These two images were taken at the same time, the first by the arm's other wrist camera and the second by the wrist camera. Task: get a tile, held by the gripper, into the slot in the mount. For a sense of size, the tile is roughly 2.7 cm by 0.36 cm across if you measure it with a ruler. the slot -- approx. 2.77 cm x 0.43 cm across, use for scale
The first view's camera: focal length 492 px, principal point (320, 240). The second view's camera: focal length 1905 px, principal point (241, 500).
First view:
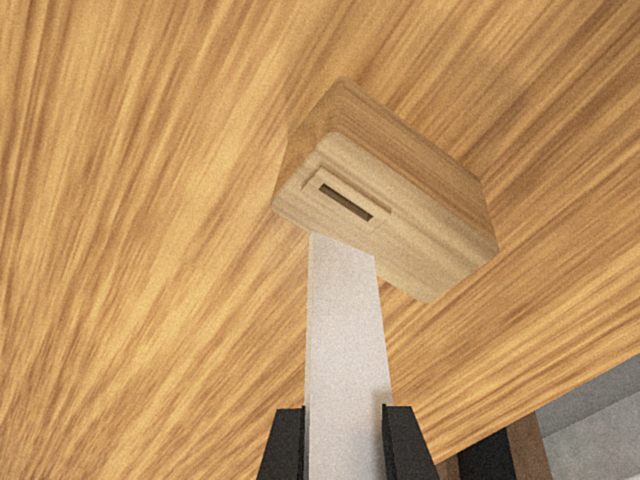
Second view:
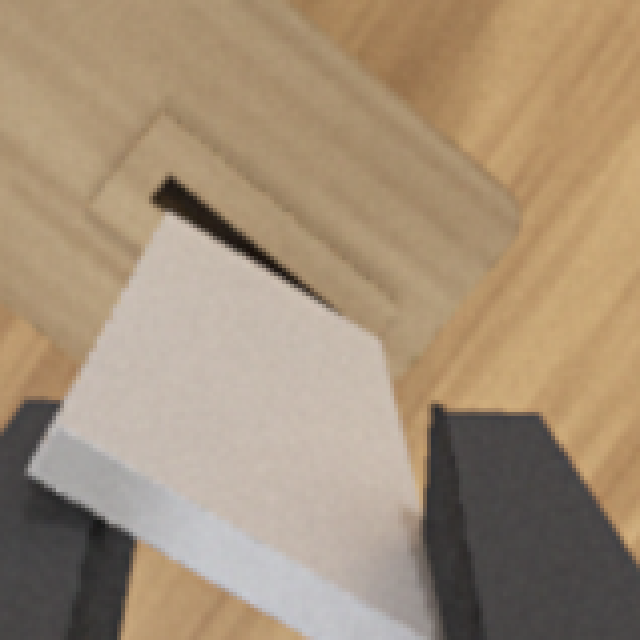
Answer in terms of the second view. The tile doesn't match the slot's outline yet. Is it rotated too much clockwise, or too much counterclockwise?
It's rotated too much counterclockwise.
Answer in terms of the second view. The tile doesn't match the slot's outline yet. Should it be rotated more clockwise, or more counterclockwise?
It should be rotated more clockwise.
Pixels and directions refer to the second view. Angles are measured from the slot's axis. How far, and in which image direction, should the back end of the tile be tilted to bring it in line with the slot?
5° to the right
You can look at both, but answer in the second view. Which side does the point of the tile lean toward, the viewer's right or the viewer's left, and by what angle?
The viewer's right, 5°
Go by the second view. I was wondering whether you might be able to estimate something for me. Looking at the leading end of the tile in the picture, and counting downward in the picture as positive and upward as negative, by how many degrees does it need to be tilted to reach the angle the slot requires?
+2°
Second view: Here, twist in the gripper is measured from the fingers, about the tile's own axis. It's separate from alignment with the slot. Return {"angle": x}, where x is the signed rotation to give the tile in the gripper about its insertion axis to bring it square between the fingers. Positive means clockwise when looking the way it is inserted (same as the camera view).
{"angle": -30}
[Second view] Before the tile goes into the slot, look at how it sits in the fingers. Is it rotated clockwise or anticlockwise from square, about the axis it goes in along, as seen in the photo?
It's rotated clockwise from square.
